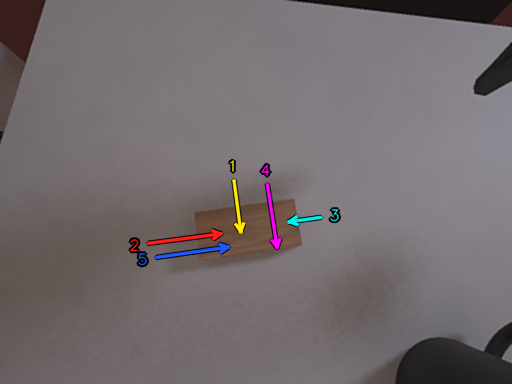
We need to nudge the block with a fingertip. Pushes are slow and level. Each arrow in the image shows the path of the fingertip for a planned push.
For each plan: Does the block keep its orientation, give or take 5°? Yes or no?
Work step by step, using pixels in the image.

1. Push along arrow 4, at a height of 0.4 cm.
Center of mass: (248, 229)
Path: (267, 184) to (277, 247)
Looking along the push, its line passes 2.0 cm left of the center of mass.
Pushing on the left turns it clockwise.
Answer: No
